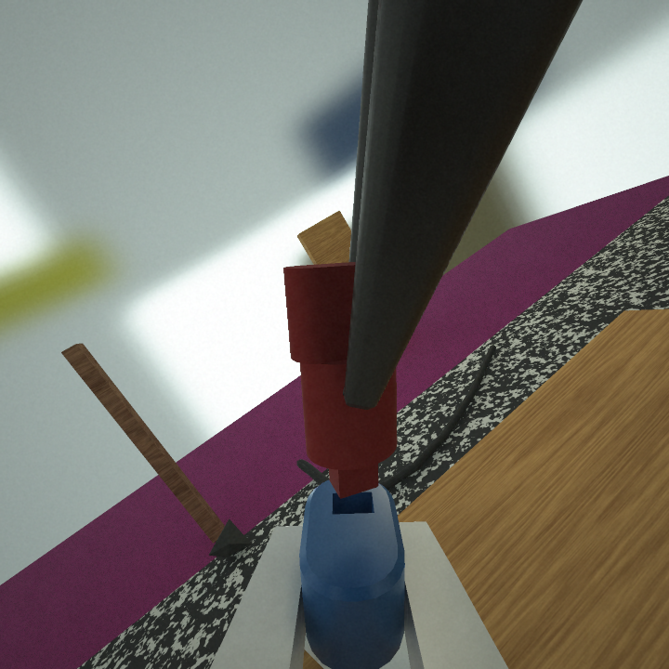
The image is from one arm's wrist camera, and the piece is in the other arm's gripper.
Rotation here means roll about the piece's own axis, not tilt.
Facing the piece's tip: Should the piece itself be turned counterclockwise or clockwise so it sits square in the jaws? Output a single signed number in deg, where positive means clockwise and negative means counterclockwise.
-22
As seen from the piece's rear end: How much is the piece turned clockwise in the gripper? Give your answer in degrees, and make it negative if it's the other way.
-22
